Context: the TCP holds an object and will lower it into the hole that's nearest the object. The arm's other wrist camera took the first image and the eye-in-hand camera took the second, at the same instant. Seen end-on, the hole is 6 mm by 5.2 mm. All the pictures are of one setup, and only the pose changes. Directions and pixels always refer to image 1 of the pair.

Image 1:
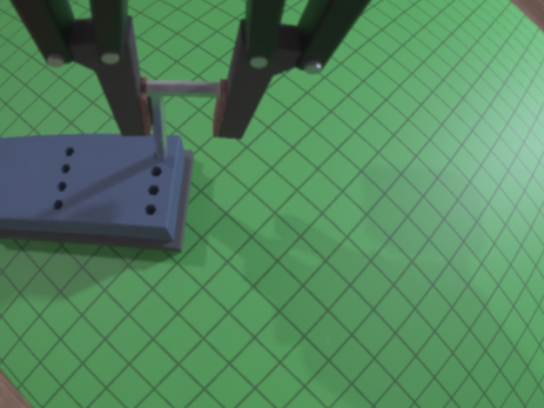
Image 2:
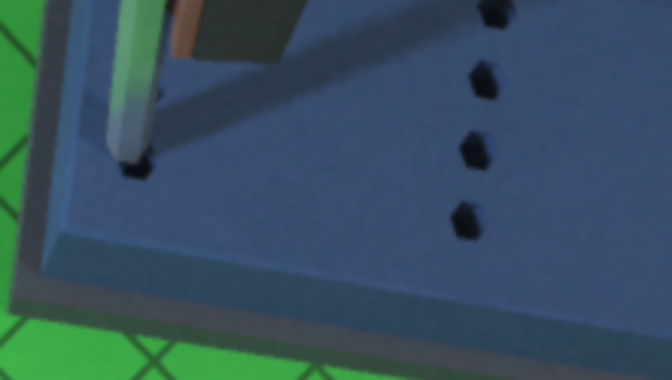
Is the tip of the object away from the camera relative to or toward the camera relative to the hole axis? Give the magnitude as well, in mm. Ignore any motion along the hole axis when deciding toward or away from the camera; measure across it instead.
toward, 2.1 mm
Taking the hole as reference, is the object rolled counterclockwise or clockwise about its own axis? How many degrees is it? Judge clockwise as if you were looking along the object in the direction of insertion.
counterclockwise, 6°
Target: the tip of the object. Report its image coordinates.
(161, 156)
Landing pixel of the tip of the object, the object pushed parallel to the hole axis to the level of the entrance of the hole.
(161, 156)

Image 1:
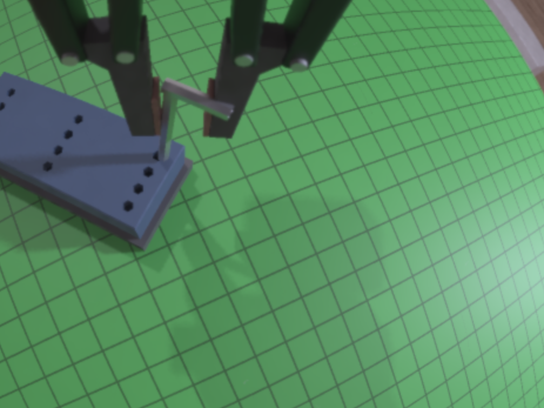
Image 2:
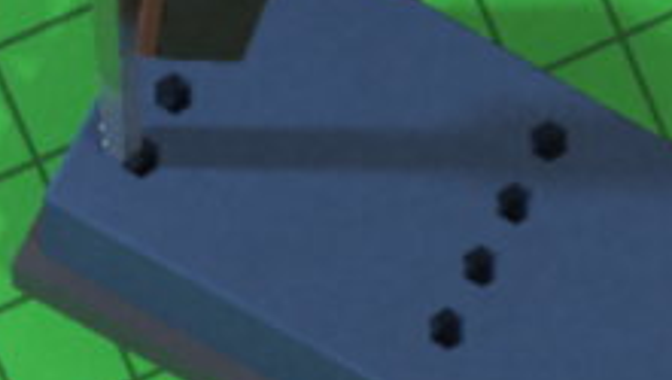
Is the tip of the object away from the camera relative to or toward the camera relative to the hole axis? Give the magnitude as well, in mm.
toward, 1.6 mm
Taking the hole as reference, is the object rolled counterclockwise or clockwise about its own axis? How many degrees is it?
counterclockwise, 4°
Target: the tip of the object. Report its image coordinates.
(163, 156)
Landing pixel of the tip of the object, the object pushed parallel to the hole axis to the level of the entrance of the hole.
(163, 158)

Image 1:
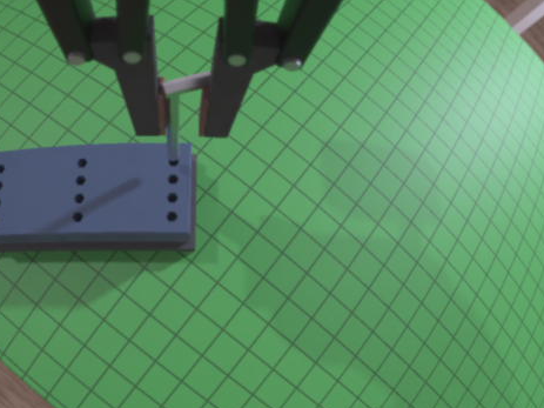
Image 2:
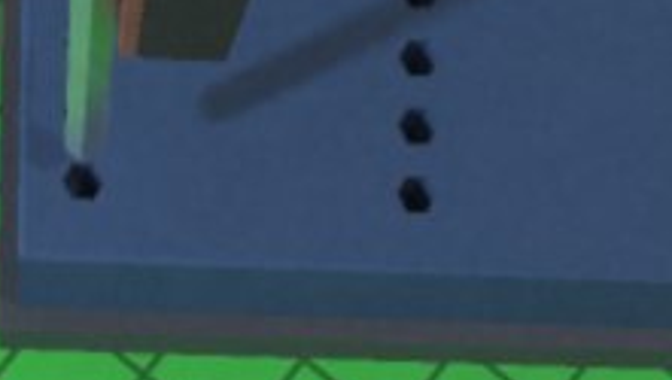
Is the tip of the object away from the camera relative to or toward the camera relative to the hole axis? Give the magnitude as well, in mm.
toward, 1.2 mm
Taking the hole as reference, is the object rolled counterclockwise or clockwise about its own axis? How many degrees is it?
counterclockwise, 20°
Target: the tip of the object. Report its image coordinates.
(173, 156)
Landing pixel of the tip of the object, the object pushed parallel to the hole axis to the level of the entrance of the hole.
(173, 163)

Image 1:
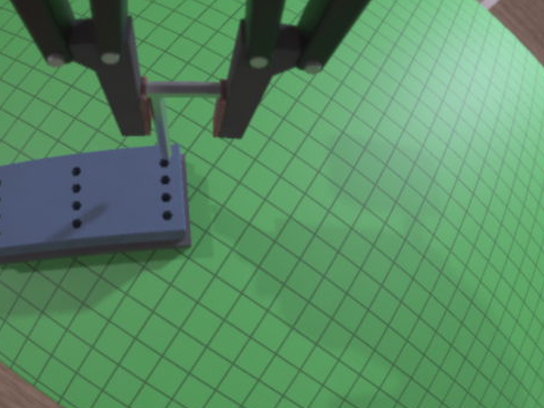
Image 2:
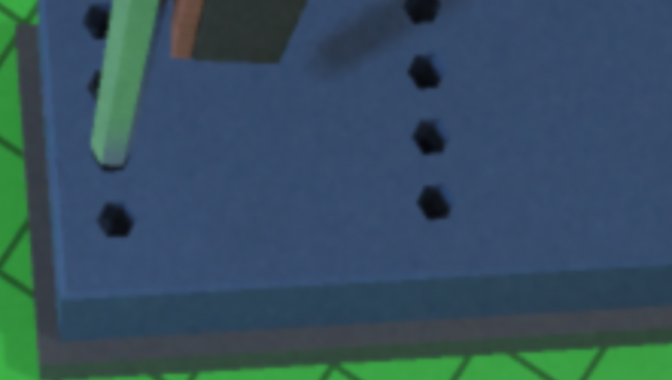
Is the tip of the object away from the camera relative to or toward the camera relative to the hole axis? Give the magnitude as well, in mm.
toward, 3.1 mm
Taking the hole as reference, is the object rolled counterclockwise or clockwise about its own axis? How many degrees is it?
clockwise, 5°
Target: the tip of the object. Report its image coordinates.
(166, 155)
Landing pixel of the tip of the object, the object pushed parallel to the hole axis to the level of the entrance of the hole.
(167, 168)

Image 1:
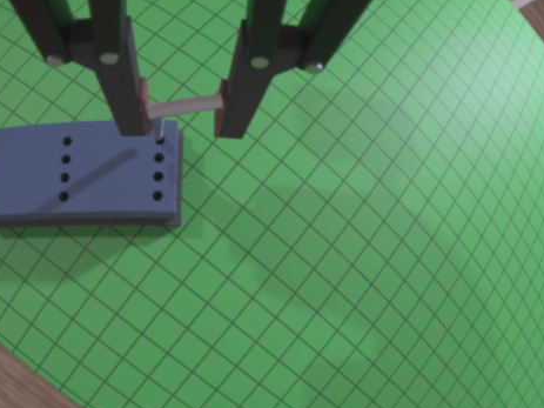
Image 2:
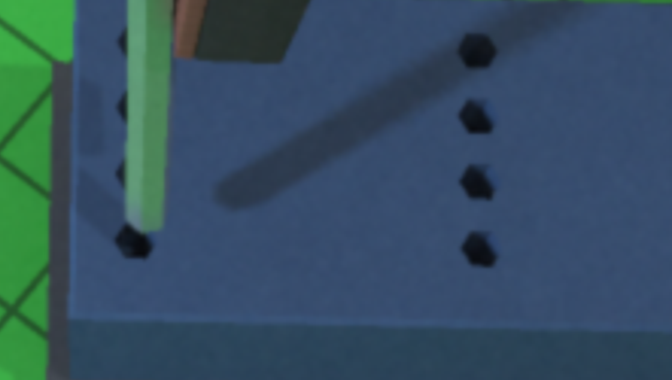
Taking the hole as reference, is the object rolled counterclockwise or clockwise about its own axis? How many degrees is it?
counterclockwise, 12°
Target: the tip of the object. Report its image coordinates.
(156, 135)
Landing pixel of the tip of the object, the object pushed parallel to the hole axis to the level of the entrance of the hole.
(157, 139)

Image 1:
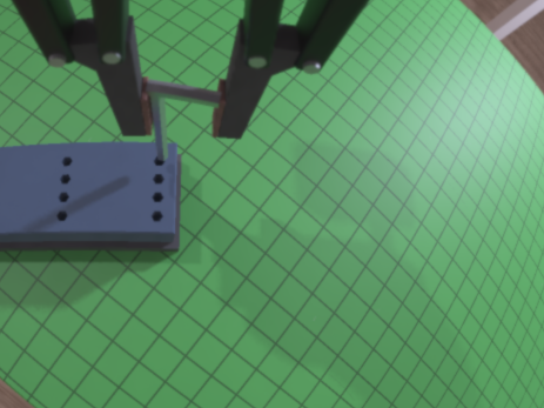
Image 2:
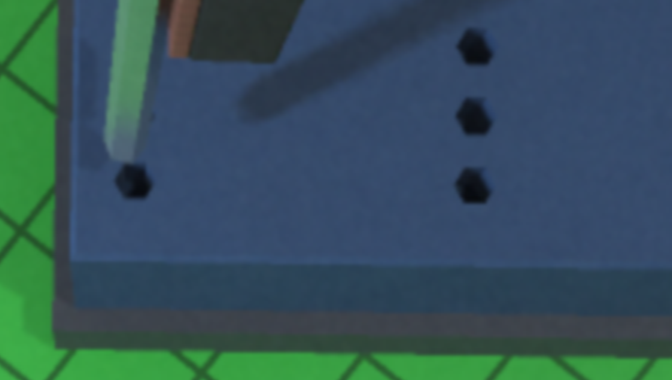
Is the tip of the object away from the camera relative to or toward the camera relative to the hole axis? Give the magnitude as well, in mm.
toward, 1.1 mm
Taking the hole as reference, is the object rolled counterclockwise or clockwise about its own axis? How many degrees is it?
clockwise, 11°
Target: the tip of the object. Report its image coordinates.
(162, 156)
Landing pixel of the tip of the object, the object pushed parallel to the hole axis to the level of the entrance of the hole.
(162, 163)
